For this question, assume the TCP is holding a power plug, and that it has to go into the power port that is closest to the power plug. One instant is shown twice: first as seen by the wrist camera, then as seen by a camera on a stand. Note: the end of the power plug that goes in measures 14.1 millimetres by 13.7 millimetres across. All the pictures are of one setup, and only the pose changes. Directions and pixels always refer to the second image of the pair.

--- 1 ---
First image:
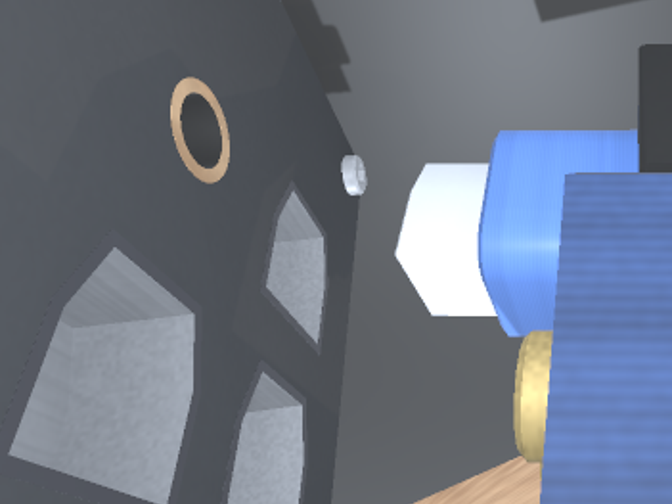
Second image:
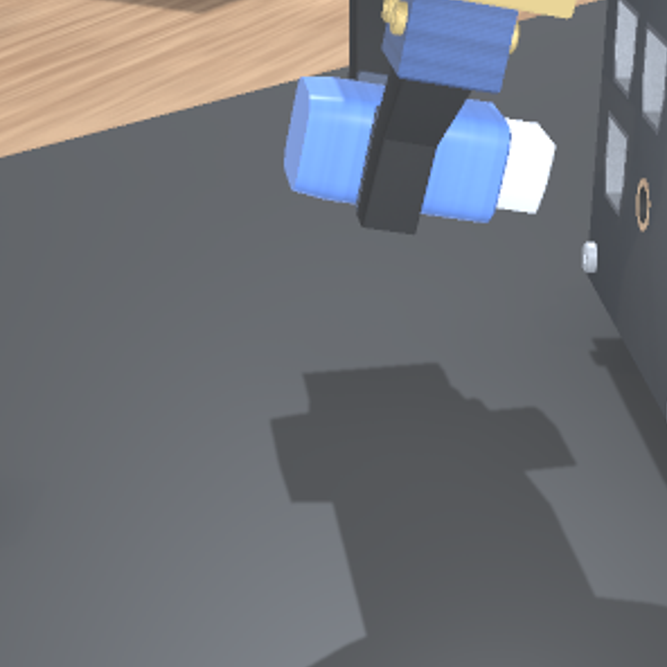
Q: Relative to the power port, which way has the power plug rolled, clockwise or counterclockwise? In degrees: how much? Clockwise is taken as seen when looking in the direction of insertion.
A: 0°

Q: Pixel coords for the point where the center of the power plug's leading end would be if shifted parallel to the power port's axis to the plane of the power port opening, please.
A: [618, 170]

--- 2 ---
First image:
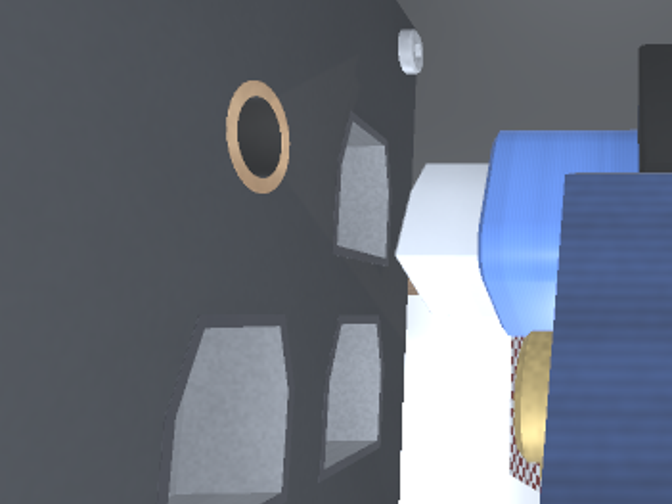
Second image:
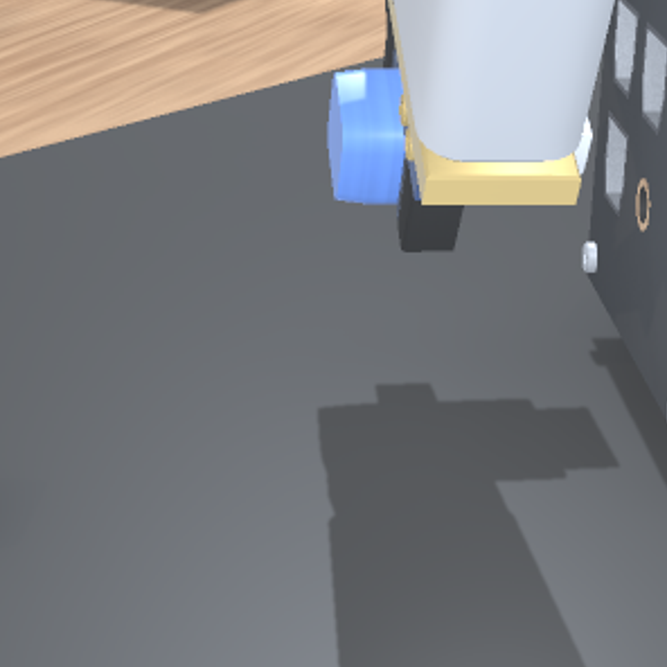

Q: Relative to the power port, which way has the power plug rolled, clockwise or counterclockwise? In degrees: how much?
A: 25° clockwise

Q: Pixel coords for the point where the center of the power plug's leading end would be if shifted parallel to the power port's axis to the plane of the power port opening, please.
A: [617, 137]
